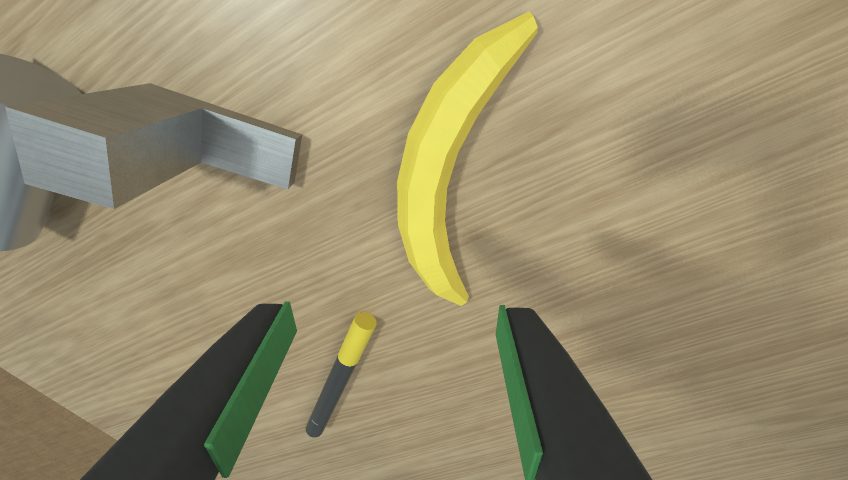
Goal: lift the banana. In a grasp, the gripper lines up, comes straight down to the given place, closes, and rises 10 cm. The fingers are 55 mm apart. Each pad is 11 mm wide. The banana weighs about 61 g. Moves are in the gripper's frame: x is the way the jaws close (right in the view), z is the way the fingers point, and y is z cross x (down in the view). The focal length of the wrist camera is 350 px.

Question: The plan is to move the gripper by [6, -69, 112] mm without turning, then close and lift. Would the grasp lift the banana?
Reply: No.
